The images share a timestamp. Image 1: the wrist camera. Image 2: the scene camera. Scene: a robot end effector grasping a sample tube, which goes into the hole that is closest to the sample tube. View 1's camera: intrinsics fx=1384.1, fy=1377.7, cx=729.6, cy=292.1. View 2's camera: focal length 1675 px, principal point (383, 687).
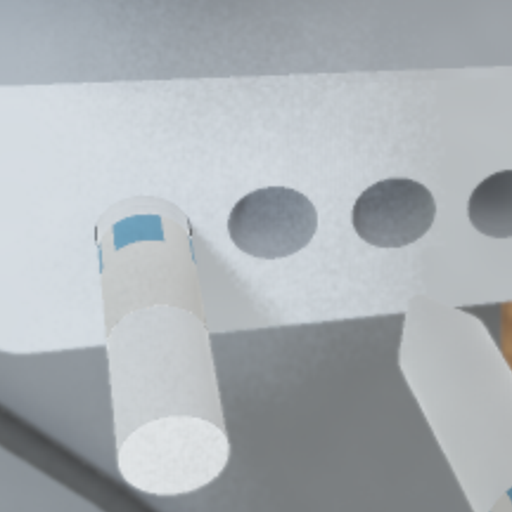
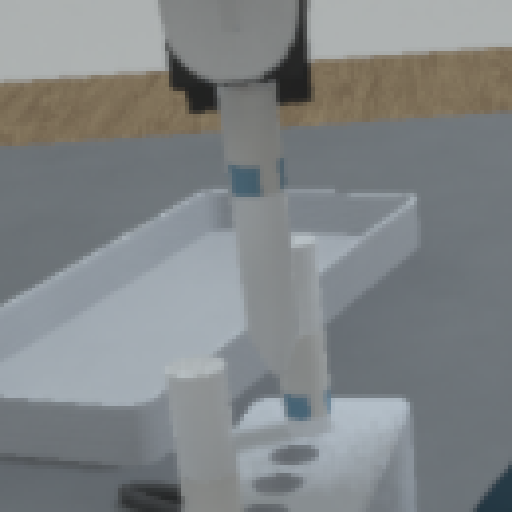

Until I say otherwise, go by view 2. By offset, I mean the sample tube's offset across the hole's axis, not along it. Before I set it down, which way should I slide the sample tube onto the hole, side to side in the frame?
Left
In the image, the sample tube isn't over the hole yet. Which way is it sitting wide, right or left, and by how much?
Right, 2 mm
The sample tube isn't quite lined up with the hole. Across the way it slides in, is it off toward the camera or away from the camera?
away
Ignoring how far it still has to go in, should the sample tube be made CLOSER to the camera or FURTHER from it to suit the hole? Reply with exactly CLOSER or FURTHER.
CLOSER
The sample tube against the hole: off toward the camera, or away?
away
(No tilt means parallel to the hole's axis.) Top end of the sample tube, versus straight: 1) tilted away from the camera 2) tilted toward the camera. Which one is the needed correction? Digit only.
1
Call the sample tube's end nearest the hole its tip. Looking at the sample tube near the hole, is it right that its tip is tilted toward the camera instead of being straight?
No
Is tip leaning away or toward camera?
away
